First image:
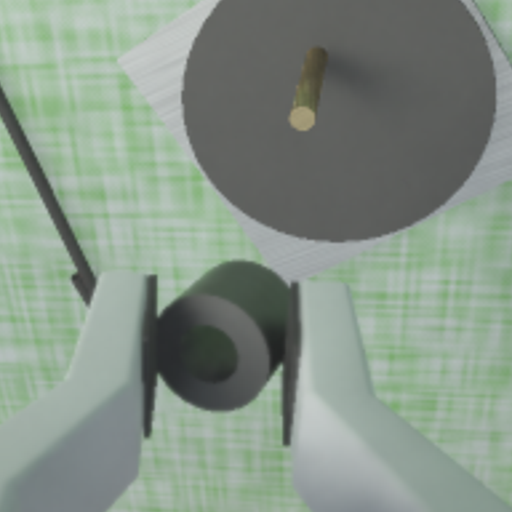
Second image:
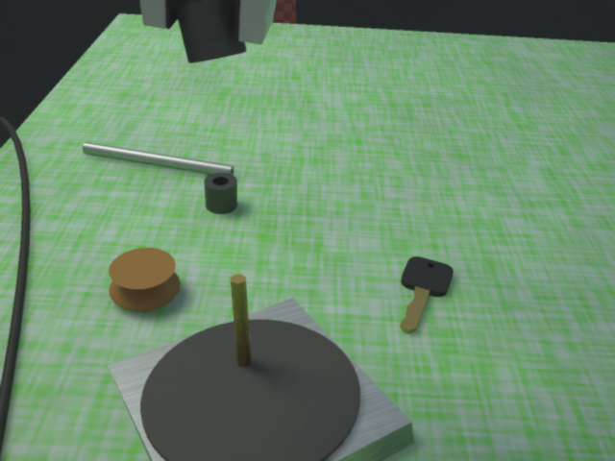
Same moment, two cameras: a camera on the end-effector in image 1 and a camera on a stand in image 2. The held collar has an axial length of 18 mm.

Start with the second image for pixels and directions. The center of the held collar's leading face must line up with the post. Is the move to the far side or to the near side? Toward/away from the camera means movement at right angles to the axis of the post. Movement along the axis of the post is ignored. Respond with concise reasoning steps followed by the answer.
The second image: leading end at (217, 57), post at (238, 278)
The first image: leading end at (245, 314), post at (302, 118)
Let g be the gap along the axis, d the offset away from the second image's camera, and s the offset to the right in the second image
s ≈ -1.4 mm
In the second image it looks 74.9 mm out along the axis: 0.81 g + 0.58 d = 74.9
In the first image it looks 34.9 mm out along the axis: 0.39 g - 0.85 d - 0.34 s = 34.9
Solving: g = 91.4 mm, d = 1.5 mm
Final answer: Near side
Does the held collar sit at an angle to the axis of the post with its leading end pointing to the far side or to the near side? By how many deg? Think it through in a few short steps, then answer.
If it were straight, the held collar would be seen about 74° from end-on
It's seen about 88° from end-on
Its tail end leans 88 - 74 = 14° to the far side, so its leading end points to the near side
Final answer: Near side, 14°
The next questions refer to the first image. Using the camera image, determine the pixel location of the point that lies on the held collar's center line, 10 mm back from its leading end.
(225, 335)
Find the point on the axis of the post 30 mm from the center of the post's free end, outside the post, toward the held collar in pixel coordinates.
(290, 169)
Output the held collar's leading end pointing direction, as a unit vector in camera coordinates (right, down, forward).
[0.41, -0.31, 0.86]
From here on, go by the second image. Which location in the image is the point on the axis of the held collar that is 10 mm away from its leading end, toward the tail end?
(210, 27)
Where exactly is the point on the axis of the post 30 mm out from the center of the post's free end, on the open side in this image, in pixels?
(233, 215)
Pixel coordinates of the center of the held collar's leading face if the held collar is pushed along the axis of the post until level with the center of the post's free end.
(234, 276)
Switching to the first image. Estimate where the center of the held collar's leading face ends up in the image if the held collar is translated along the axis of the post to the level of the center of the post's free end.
(296, 113)
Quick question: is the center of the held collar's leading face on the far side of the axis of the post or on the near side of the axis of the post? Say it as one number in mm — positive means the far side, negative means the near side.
-0.9
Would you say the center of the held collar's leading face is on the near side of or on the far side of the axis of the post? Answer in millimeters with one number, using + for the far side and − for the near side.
-0.9
